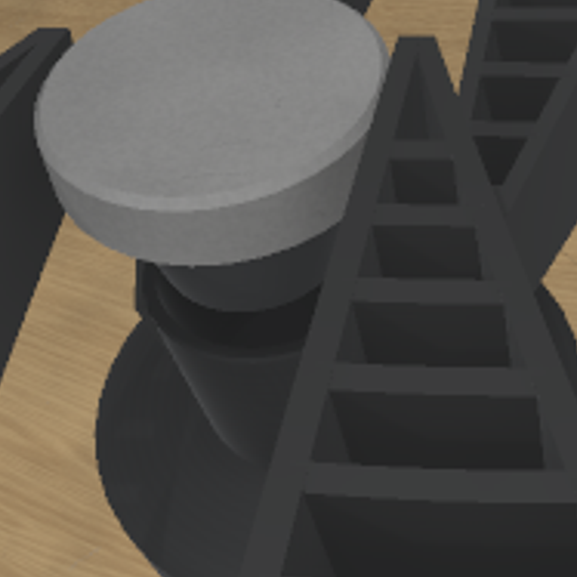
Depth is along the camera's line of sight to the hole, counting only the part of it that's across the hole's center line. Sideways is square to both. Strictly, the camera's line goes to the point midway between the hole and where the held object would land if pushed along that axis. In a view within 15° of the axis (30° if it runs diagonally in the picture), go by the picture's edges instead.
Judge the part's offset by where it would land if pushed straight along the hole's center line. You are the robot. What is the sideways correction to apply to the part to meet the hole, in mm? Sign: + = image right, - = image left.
+1.5 mm
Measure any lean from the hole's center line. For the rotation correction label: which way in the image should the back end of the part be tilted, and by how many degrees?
Left, 4.7°
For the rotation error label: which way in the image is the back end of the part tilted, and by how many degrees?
Right, 4.7°
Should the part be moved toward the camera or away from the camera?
toward the camera
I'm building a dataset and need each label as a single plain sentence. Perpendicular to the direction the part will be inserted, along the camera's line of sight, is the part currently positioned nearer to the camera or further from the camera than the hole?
It is positioned further from the camera.
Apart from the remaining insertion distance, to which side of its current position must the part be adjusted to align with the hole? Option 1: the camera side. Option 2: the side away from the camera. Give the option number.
1
